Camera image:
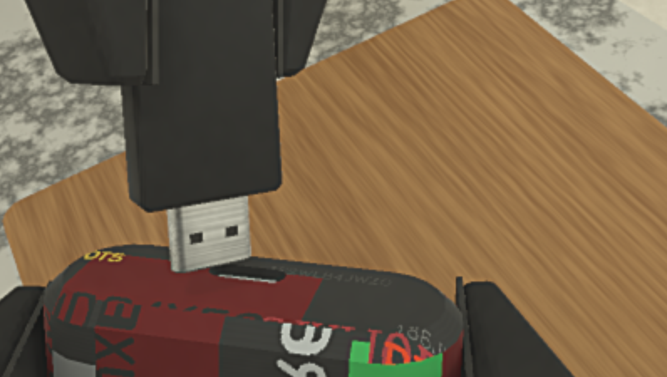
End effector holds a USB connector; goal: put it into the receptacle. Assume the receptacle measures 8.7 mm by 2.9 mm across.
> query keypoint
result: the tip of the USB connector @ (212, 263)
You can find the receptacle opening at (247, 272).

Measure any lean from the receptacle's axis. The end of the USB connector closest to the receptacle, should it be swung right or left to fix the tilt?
It should be swung left.

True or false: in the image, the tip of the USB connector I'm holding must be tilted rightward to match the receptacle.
False

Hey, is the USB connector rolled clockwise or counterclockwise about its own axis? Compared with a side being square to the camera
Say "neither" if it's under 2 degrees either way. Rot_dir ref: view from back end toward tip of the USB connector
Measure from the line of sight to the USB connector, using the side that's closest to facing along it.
Counterclockwise

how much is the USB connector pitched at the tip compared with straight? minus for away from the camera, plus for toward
+9°

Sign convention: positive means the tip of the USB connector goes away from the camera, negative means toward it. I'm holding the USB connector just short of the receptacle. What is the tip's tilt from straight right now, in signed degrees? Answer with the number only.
-9

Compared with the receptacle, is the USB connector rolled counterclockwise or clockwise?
Counterclockwise

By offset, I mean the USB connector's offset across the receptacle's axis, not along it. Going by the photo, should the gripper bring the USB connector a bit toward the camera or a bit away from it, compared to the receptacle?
A bit away from the camera, 6.6 mm.

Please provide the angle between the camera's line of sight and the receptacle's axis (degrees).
63 degrees

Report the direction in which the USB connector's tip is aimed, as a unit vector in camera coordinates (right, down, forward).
[0.04, 0.99, 0.10]

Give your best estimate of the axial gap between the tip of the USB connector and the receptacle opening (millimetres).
4.6 mm

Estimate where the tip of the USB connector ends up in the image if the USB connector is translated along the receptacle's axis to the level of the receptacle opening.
(212, 304)

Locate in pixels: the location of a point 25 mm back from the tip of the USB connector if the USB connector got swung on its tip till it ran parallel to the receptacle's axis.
(208, 21)

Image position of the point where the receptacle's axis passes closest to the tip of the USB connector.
(247, 234)
